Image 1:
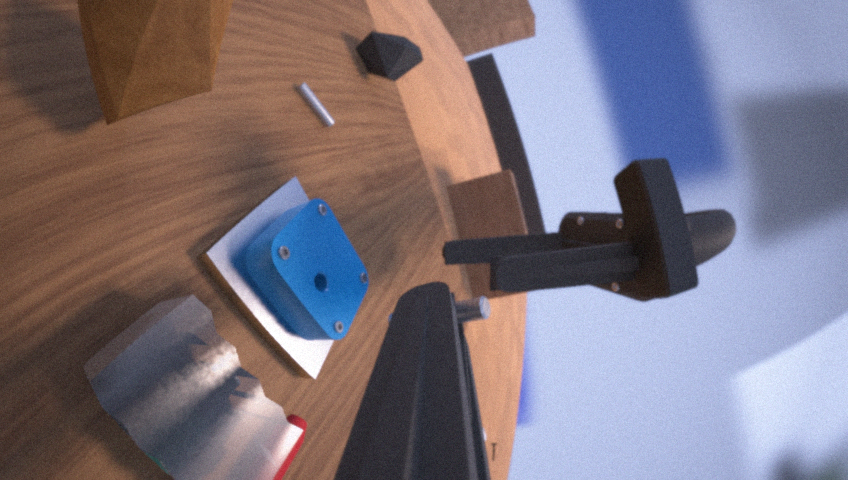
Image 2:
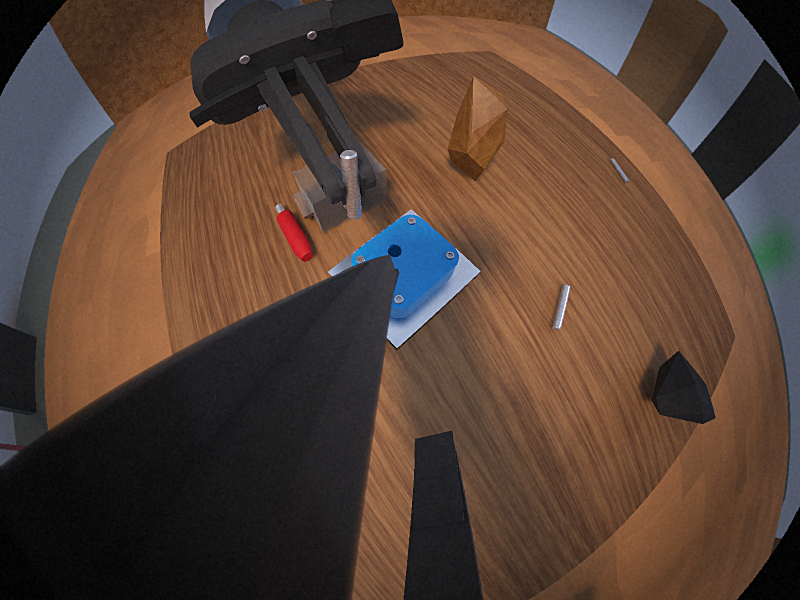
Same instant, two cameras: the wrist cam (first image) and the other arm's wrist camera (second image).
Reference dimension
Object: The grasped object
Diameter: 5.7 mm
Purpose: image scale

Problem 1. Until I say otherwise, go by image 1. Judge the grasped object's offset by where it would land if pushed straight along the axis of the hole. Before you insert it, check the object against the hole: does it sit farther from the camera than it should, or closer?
Closer
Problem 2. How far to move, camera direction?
1.8 mm away from the camera.
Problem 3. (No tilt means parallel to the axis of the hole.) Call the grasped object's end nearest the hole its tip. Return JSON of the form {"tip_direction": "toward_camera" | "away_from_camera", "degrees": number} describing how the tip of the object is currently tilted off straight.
{"tip_direction": "away_from_camera", "degrees": 10}
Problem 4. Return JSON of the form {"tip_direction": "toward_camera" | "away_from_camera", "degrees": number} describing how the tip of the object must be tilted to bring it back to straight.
{"tip_direction": "toward_camera", "degrees": 10}
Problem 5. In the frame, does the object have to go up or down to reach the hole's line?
It has to go up in the frame.
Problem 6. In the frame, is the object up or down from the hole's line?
It's down from the line in the frame.
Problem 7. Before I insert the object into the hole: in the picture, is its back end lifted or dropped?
Lifted
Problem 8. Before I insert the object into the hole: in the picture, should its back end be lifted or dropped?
Dropped
